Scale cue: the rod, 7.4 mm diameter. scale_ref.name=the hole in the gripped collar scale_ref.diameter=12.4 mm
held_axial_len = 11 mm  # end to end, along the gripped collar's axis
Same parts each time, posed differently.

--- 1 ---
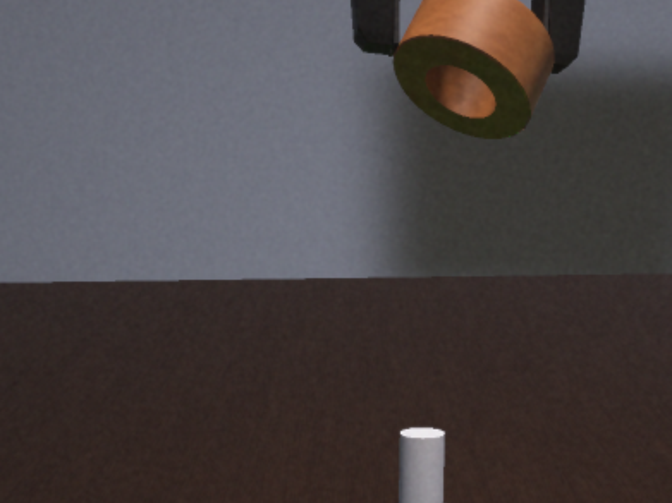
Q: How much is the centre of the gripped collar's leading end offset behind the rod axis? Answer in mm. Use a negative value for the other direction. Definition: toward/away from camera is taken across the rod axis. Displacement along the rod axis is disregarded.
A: 1.6
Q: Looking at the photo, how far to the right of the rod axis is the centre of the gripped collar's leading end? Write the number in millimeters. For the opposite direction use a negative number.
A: 4.9
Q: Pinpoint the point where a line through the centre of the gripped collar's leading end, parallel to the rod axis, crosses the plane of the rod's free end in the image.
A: [451, 431]
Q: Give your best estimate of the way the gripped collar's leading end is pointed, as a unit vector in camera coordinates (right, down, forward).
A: [-0.38, 0.88, -0.27]

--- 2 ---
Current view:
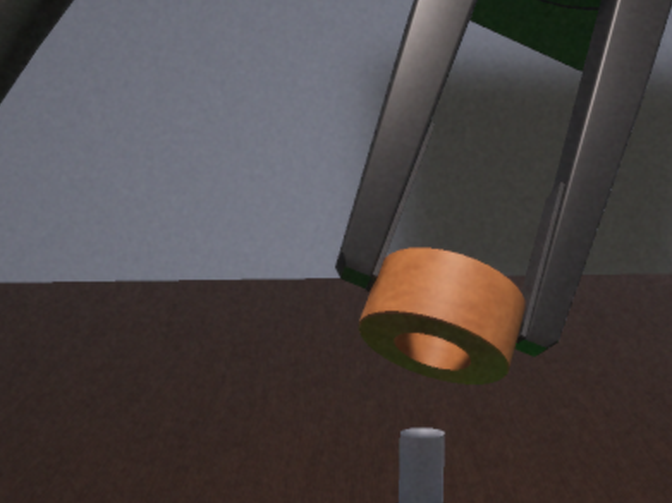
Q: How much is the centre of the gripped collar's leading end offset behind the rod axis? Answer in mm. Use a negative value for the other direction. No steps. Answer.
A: -6.5
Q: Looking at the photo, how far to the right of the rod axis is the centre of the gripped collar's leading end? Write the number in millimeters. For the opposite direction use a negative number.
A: 1.3
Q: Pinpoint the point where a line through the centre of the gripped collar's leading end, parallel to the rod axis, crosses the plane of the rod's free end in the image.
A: [430, 442]
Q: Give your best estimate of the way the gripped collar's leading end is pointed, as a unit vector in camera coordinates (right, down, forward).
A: [-0.26, 0.87, -0.42]

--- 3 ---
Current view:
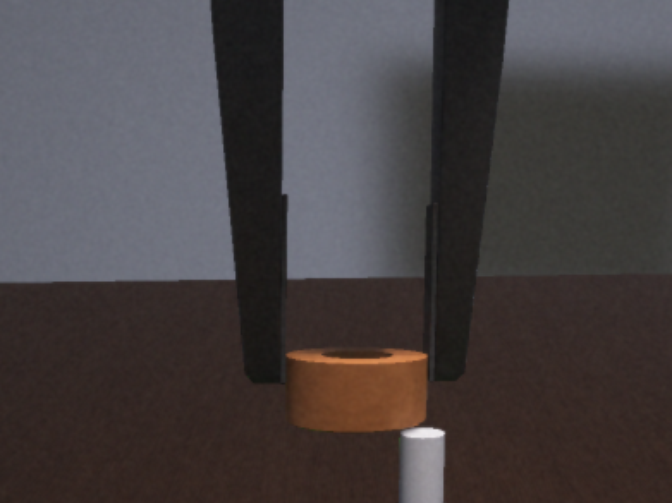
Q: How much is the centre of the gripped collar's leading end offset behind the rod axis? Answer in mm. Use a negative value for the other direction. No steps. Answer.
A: 7.8
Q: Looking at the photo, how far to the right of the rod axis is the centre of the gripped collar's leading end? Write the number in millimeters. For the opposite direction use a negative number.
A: -11.1
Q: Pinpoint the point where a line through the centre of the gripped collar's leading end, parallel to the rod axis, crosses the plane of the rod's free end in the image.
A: [356, 422]
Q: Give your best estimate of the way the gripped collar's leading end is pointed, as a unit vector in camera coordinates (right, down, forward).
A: [-0.03, 1.00, 0.06]

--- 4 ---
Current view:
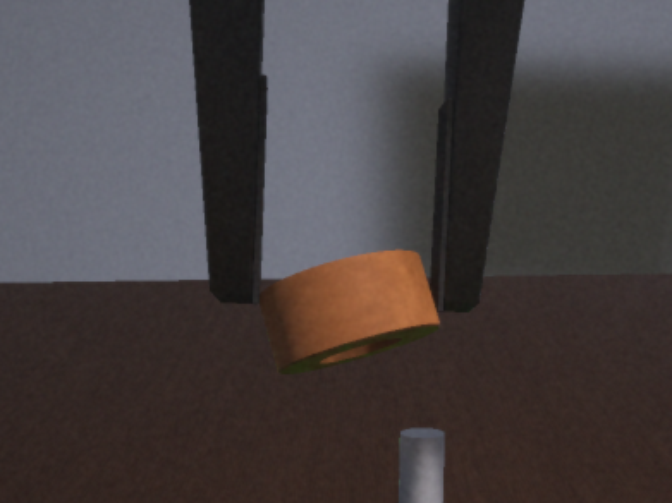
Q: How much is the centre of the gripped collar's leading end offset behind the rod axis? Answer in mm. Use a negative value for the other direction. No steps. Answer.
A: -11.2
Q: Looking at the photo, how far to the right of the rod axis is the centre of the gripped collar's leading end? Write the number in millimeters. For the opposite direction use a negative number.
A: -9.6
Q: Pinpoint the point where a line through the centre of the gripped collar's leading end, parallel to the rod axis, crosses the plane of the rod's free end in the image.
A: [360, 450]
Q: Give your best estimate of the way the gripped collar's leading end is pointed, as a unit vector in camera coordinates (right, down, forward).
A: [0.29, 0.95, -0.10]

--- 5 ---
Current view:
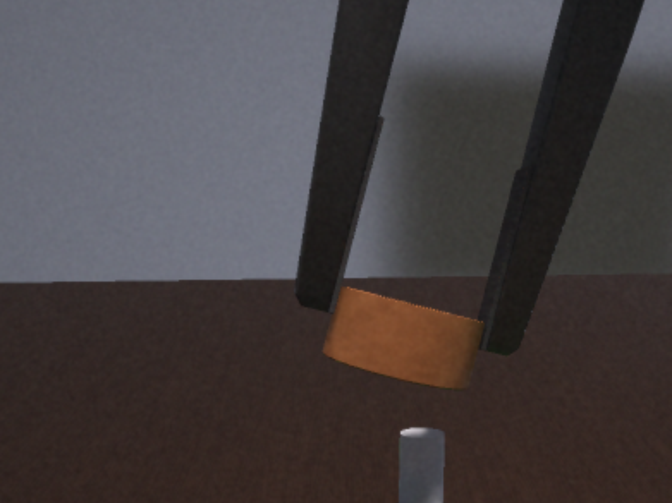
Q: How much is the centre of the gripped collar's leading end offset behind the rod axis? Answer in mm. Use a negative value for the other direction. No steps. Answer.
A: -0.9
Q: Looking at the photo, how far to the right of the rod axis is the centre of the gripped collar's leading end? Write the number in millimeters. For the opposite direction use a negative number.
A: -4.6
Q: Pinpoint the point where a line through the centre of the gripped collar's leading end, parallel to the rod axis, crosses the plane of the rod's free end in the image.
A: [394, 433]
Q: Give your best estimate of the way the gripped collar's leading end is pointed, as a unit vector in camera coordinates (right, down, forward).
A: [-0.25, 0.97, 0.01]

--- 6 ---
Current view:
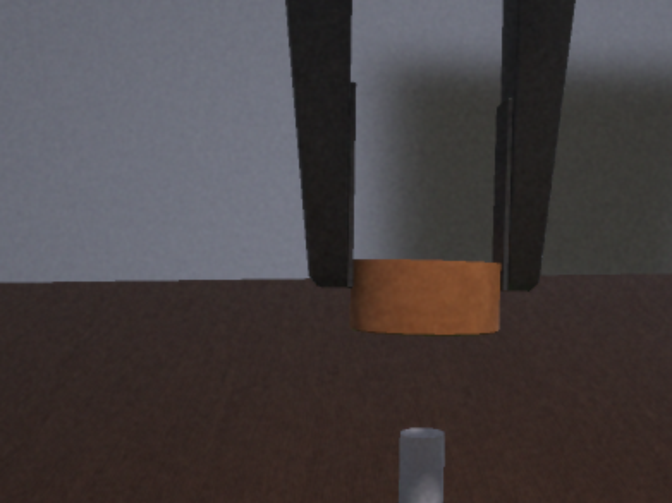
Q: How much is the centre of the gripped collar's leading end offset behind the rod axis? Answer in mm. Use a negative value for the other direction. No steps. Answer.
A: 0.0
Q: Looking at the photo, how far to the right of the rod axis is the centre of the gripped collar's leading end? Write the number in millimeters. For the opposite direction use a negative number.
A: 0.0
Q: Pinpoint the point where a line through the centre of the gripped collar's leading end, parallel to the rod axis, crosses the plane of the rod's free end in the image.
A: [422, 432]
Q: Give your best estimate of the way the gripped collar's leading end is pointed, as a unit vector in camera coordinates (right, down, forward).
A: [-0.03, 1.00, 0.06]

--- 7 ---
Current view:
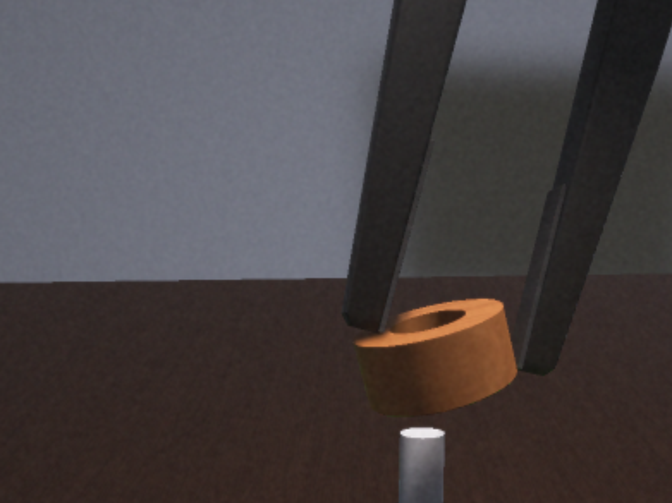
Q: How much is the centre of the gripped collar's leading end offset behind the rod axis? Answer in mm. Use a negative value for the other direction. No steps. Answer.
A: -2.5
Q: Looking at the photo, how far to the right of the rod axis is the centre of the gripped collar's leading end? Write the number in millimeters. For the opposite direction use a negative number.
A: 3.3
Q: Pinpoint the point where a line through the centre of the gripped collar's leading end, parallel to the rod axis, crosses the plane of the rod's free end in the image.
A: [442, 436]
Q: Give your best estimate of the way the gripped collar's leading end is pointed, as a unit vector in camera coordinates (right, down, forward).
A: [0.22, 0.95, 0.22]

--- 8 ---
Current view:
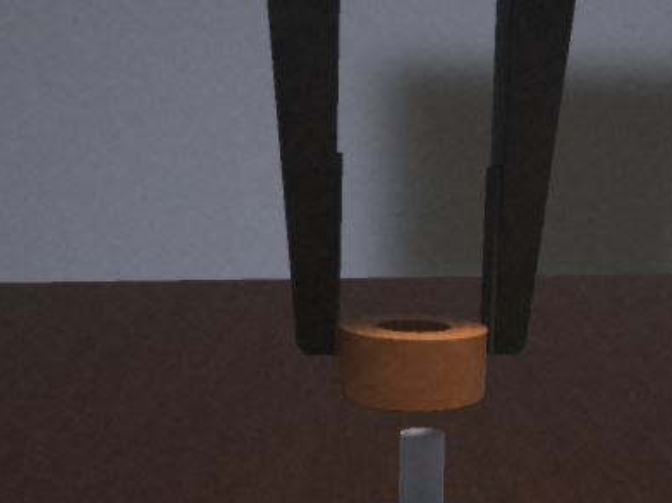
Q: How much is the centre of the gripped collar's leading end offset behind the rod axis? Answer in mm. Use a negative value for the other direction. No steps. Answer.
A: 1.0
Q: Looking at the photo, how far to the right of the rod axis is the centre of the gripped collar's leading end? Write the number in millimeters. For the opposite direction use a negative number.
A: -2.0
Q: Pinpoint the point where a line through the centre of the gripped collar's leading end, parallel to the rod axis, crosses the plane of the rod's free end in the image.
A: [410, 431]
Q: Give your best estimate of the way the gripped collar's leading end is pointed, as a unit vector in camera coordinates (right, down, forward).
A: [-0.04, 0.99, 0.15]
